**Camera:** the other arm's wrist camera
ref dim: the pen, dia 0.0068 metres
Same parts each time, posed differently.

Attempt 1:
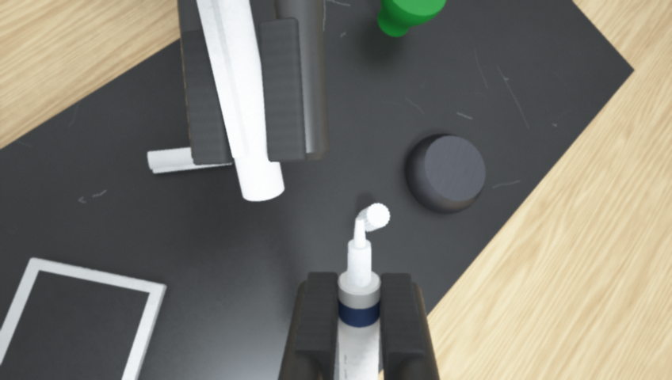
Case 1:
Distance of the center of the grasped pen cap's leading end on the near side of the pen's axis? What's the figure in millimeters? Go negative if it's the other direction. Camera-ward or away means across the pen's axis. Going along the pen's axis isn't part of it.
3.2
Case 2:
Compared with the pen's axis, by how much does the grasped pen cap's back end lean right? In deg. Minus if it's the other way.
-6
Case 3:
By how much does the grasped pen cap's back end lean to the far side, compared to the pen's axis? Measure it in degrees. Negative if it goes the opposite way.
2
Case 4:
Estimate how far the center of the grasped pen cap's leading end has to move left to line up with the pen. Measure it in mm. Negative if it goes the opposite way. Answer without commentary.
-24.1
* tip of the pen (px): x=359, y=218
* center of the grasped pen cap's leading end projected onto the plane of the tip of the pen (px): x=267, y=229

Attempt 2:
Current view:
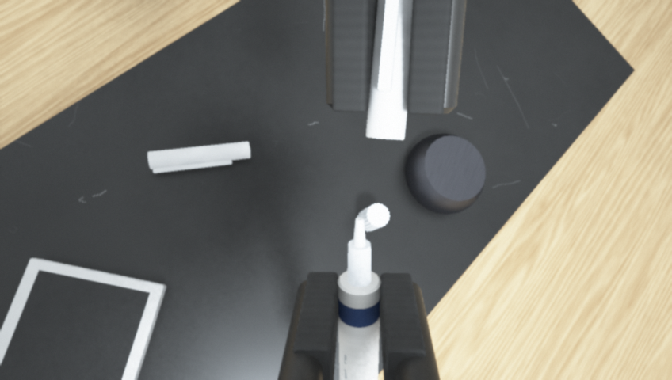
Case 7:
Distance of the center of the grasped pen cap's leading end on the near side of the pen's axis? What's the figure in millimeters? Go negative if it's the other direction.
-8.9
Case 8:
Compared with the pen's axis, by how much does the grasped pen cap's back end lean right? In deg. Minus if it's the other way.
4
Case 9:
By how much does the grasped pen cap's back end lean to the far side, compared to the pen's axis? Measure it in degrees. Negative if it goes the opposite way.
18
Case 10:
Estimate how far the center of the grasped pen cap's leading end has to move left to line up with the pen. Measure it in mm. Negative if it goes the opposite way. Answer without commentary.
6.3
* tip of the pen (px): x=359, y=218
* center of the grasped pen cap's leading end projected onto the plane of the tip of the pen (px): x=382, y=204

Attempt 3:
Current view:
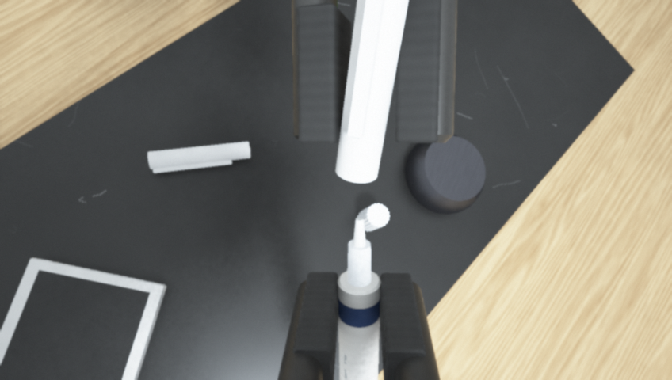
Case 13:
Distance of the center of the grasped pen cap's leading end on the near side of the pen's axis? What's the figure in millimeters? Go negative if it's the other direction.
4.4
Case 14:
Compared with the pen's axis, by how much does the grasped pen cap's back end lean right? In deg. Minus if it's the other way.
8
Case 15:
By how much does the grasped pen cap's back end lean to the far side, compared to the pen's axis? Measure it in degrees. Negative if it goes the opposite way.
-3
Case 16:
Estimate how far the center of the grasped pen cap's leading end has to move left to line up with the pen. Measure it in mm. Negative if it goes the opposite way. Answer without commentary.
-0.9
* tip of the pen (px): x=359, y=218
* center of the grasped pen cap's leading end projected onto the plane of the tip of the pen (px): x=356, y=226

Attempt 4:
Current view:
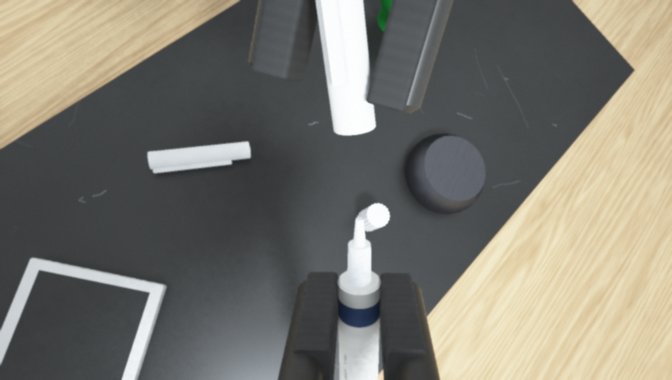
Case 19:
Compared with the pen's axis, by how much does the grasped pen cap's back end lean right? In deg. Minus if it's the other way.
-7
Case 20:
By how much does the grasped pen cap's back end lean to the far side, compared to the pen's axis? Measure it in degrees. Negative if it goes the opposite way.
1
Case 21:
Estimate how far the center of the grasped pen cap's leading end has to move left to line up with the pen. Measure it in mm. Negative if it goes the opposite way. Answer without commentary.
-1.3
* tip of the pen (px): x=359, y=218
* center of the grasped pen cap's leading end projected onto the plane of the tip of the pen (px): x=354, y=219

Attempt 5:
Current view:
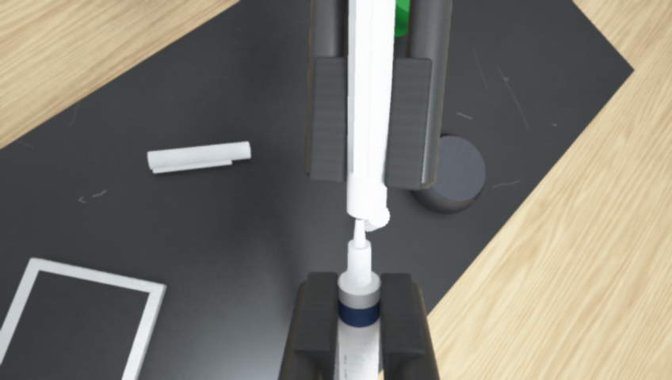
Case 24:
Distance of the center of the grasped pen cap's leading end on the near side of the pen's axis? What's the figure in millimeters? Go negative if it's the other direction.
0.6
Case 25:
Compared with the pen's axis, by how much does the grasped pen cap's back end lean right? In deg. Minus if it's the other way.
1
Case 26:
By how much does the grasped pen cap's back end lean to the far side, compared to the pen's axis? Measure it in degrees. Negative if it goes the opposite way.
4
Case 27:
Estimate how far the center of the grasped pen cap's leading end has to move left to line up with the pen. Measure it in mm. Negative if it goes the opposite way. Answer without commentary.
1.7
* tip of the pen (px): x=359, y=218
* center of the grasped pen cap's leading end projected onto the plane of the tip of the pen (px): x=366, y=220

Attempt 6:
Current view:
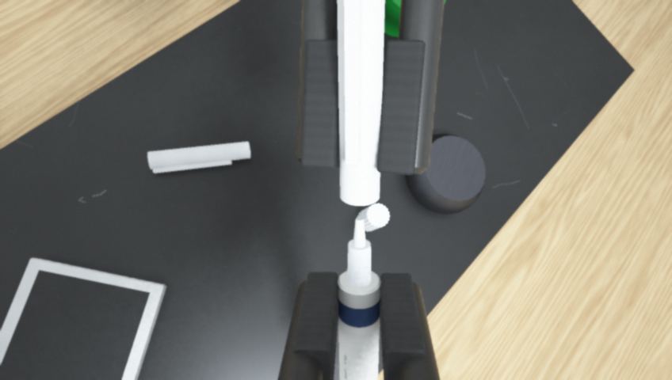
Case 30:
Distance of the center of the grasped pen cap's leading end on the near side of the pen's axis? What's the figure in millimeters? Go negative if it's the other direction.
0.0
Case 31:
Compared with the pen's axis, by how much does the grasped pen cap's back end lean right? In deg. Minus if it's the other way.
0
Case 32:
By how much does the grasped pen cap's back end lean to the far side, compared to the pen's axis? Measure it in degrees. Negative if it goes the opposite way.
0
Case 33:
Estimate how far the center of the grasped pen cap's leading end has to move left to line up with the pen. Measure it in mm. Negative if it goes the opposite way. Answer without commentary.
0.0
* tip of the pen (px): x=359, y=218
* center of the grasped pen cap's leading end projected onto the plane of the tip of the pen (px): x=359, y=218

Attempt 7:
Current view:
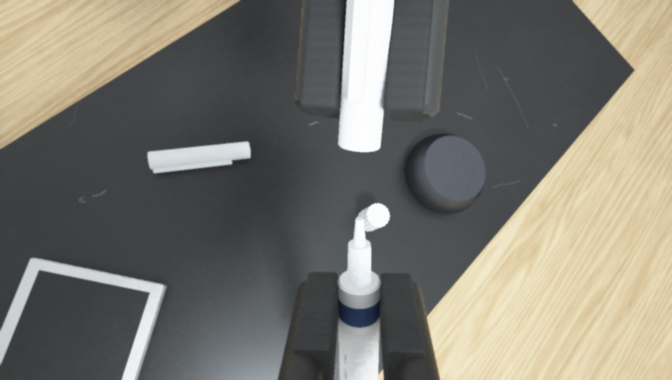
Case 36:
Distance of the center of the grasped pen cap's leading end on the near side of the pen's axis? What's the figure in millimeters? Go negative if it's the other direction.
1.5
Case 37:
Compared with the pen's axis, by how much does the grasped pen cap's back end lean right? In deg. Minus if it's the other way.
4
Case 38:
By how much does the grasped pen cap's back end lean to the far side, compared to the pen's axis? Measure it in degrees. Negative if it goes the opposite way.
4
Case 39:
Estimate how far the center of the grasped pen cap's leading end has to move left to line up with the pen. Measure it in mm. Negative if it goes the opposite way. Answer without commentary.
-0.2
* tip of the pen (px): x=359, y=218
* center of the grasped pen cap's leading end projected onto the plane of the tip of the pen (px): x=358, y=221

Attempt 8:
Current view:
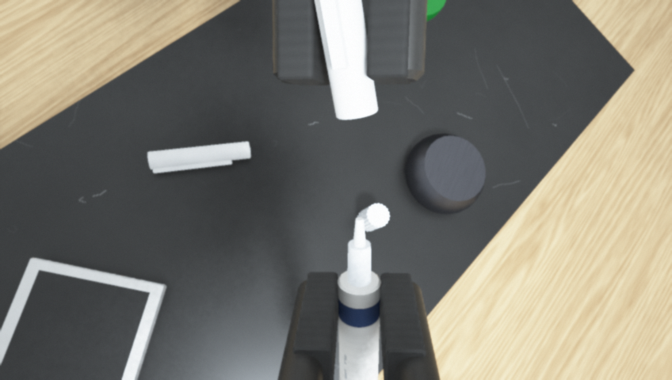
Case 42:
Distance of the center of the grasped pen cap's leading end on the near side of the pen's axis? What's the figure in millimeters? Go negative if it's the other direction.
-1.3
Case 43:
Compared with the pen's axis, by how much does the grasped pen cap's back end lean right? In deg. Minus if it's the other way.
-10
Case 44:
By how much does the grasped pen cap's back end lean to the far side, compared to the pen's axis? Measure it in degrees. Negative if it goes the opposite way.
3
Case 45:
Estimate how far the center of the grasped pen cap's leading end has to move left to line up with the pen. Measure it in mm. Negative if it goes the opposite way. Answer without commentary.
-0.7
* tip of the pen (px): x=359, y=218
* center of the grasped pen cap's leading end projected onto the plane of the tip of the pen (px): x=356, y=216
